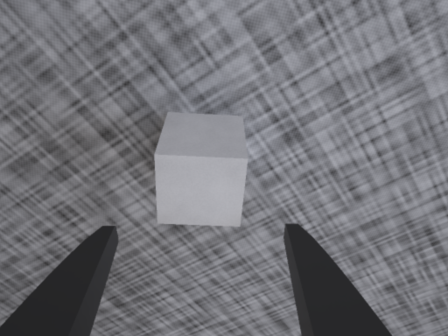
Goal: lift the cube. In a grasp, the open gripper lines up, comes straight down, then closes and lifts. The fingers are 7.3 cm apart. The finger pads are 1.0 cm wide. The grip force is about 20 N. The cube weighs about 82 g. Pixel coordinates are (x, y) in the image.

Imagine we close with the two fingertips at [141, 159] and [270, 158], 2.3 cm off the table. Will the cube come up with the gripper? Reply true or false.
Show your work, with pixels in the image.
Way in: clear.
The fingers overlap it by 2.2 cm from their tips.
Width at the pads: 4.5 cm
Once gripped, the pads press on it head-on.
Weight: about 82 g
Center of mass: [202, 166], 0.6 cm horizontally from the middle of where it's gripped
The pads can hold that.
Answer: true
